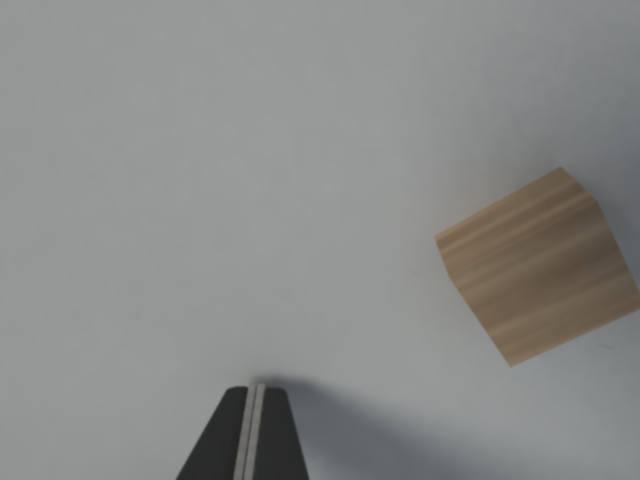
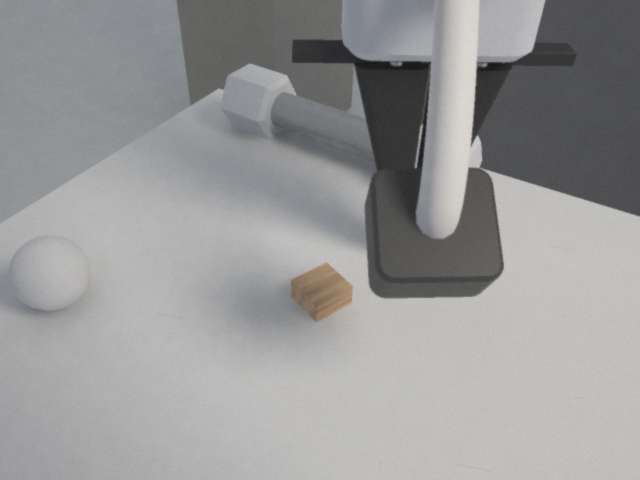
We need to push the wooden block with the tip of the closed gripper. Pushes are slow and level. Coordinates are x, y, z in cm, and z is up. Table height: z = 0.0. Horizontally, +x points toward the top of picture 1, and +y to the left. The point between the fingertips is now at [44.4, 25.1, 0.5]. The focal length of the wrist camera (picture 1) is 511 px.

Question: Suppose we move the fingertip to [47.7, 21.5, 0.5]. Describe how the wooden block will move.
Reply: It slides, and turns clockwise by about 30° (seen from above).

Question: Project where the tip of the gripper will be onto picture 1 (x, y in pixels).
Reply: [467, 259]
